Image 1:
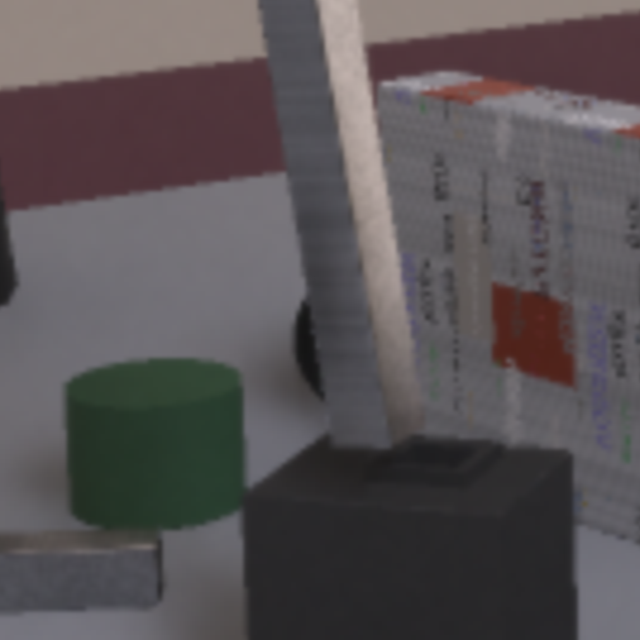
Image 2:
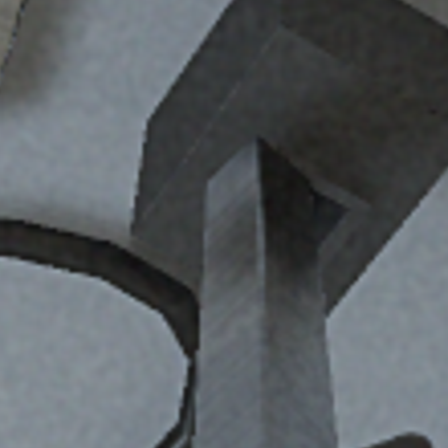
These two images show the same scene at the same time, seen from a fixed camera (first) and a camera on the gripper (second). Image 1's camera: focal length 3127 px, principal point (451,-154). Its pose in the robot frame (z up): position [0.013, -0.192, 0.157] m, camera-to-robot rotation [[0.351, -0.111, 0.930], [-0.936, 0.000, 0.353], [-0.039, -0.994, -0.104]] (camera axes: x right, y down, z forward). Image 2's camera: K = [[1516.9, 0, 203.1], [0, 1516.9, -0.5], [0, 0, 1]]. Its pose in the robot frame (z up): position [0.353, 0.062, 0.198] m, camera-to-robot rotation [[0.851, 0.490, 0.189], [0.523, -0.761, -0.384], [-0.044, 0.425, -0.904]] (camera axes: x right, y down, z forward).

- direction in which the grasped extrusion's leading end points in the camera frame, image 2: [0.02, -0.32, 0.95]

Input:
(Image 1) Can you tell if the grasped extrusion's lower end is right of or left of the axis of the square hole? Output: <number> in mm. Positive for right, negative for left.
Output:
-8
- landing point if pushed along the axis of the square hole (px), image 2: (259,164)
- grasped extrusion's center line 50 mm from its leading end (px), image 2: (264,404)
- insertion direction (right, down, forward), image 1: [0.04, 0.99, 0.10]

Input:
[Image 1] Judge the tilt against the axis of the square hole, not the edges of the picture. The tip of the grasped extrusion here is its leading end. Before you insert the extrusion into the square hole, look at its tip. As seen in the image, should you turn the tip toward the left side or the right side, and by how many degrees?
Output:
The left side, 7 degrees
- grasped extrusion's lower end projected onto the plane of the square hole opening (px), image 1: (381,469)
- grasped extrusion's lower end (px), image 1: (379,435)
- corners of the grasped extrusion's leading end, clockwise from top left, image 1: (330,446), (369,422), (428,424), (390,448)
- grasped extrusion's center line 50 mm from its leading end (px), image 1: (321,87)
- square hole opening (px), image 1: (434,452)
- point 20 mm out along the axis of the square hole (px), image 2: (297,311)
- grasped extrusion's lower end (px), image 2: (258,184)
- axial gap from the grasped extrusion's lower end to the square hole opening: 5 mm

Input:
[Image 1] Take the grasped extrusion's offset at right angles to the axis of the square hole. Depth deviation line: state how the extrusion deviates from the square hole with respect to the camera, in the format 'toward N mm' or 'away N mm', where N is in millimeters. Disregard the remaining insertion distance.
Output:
toward 6 mm

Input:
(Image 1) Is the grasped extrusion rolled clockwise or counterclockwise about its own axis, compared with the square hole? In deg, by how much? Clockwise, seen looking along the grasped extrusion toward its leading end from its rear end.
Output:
clockwise, 11°
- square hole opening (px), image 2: (296,220)

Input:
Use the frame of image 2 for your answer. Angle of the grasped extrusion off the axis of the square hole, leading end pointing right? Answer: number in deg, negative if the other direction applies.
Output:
-1
